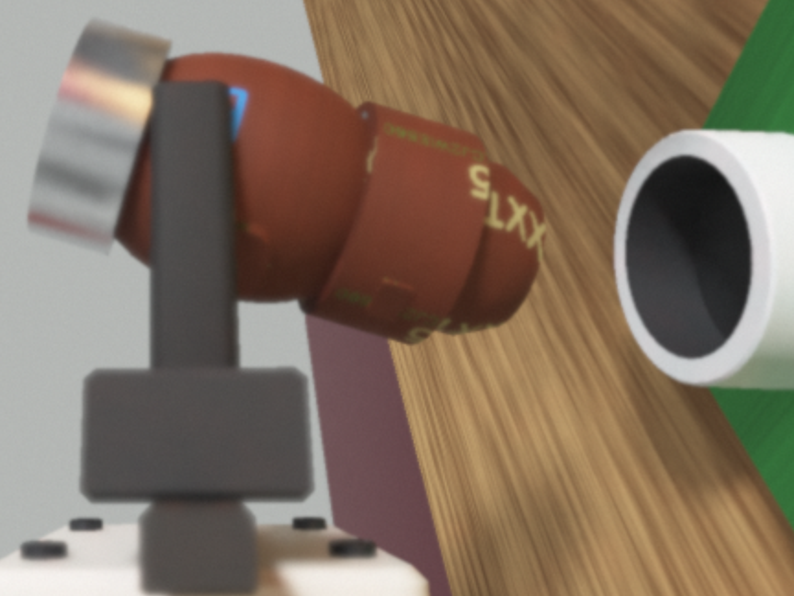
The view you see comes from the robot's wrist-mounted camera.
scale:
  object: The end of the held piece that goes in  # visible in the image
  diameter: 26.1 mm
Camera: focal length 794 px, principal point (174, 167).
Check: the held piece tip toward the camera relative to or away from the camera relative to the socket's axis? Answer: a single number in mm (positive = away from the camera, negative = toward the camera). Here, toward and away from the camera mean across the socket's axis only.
4

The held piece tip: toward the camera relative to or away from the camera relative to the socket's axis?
Away

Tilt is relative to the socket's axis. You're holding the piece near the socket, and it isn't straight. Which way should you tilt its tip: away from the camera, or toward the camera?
toward

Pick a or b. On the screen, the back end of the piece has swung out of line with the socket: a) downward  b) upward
b

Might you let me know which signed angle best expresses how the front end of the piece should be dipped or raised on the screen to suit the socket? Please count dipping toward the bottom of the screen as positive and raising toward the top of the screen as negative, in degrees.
-14°
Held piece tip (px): (505, 258)
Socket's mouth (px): (680, 255)
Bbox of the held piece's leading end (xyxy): [470, 191, 544, 327]
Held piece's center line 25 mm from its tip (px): (343, 209)
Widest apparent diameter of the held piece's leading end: 141 px
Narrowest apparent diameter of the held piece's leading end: 64 px
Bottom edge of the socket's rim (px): (682, 358)
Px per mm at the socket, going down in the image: 7.1
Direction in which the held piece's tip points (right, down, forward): [0.96, 0.29, 0.02]
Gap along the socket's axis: 23 mm
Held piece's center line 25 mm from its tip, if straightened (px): (335, 251)
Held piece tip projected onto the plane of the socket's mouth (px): (663, 265)
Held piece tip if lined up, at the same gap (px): (516, 248)
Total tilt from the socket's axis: 15°
